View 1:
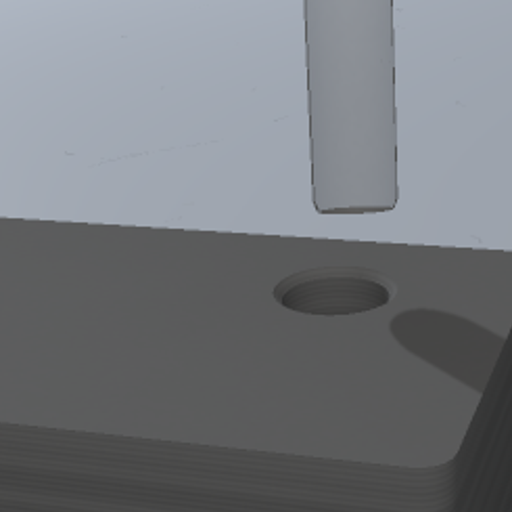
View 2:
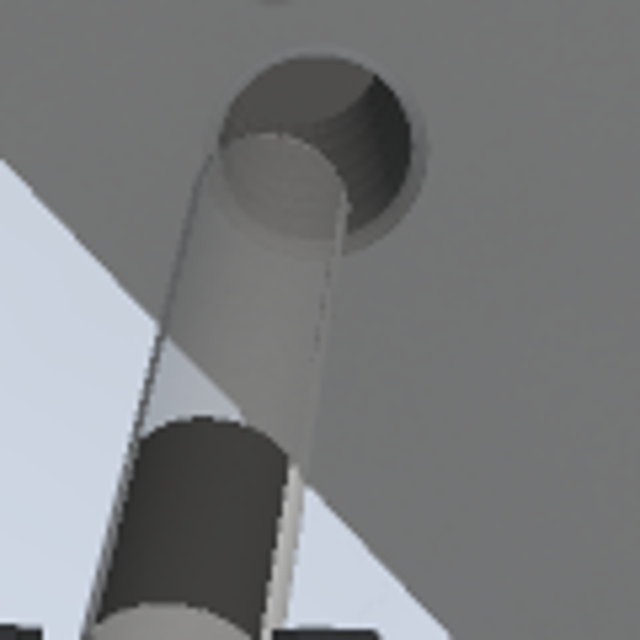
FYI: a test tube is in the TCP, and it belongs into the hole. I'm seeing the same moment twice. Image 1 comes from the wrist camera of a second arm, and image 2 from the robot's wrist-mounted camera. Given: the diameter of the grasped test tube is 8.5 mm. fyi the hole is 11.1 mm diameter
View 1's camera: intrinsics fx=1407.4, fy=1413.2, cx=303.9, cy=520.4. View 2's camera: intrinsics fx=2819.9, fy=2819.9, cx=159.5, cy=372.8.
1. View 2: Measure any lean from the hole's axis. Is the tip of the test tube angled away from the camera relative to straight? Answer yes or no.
no
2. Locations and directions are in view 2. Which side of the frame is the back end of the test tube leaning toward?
Left
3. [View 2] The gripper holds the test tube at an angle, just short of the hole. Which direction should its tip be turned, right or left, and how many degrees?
Left, 9 degrees
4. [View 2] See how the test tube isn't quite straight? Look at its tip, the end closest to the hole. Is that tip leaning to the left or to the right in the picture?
Right
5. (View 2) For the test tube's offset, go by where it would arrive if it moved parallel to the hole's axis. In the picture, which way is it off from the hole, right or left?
left
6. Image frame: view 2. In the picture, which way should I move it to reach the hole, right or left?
right
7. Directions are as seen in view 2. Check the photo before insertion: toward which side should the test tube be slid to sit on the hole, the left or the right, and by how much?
The right, 3 mm
